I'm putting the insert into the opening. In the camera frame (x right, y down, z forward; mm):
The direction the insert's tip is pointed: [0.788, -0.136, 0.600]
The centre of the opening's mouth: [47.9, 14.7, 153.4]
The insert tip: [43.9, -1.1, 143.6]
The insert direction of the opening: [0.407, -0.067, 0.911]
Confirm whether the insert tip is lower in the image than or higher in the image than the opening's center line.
higher
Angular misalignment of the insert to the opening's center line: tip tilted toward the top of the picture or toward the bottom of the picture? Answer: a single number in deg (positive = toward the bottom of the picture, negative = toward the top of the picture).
-5
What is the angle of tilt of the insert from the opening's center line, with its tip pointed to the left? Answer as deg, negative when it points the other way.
-28
